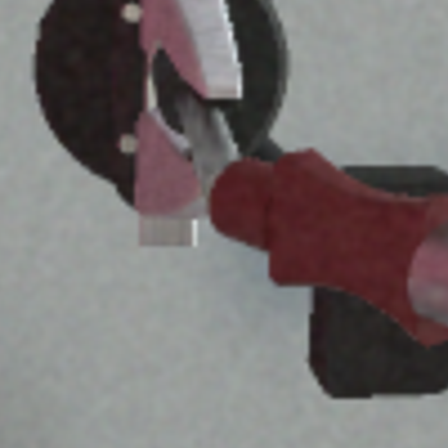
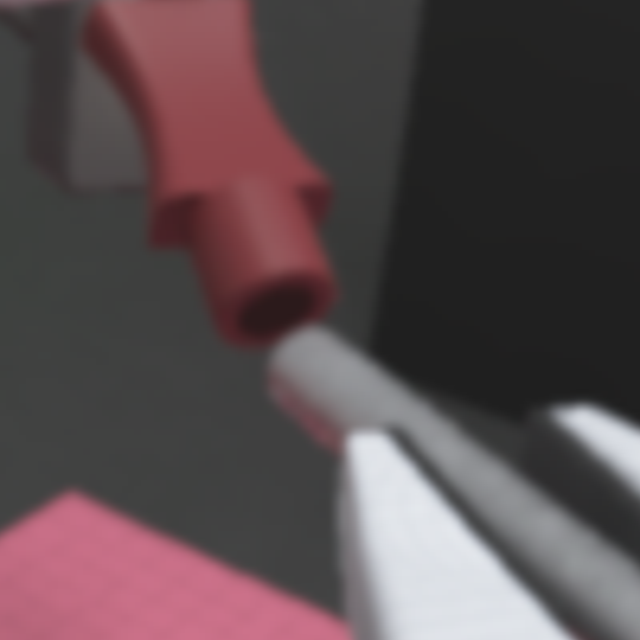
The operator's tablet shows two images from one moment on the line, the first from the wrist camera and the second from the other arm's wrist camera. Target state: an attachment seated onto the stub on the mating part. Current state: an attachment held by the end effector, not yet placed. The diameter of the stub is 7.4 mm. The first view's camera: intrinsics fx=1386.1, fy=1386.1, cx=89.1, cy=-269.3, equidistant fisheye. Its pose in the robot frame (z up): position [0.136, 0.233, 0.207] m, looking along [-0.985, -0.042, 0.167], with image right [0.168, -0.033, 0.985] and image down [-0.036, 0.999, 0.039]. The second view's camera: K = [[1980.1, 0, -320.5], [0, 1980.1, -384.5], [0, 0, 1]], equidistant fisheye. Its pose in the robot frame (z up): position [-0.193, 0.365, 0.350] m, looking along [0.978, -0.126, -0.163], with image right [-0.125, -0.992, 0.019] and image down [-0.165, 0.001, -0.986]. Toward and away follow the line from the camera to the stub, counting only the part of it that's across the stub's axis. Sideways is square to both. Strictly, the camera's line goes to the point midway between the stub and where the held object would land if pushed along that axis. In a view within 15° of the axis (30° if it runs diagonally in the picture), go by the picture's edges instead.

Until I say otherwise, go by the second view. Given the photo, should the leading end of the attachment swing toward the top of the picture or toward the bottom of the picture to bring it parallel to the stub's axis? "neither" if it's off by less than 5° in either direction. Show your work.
Leading end at (276, 311)
30 mm back along its center line: (190, 87)
If it were straight, that would be at (163, 220)
The difference has a component of 117.6 px toward the top of the picture
At about 9.59 px/mm, that's 117.6 / 9.59 = 12.3 mm
Its back end leans asin(12.3 / 30) = 24° that way, so its leading end points toward the bottom of the picture
Answer: up
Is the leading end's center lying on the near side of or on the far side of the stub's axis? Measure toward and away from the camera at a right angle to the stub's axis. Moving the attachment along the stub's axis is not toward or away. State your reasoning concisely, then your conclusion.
Leading end at (276, 311), stub at (306, 369)
Gap along the axis ≈ 14.1 mm
Pushed straight on, it lands at (341, 363)
Its miss has a component of 22.5 px to the far side
Scale that way ≈ 9.34 px/mm
Offset = 22.5 / 9.34 = 2.4 mm
Answer: far side
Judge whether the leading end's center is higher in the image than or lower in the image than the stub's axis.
higher
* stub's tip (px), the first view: (228, 192)
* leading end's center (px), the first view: (240, 197)
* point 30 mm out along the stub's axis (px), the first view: (251, 257)
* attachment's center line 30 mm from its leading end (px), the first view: (389, 251)
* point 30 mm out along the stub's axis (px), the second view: (181, 265)
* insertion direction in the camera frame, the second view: [0.13, 0.00, -0.99]
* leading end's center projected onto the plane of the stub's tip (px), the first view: (230, 170)
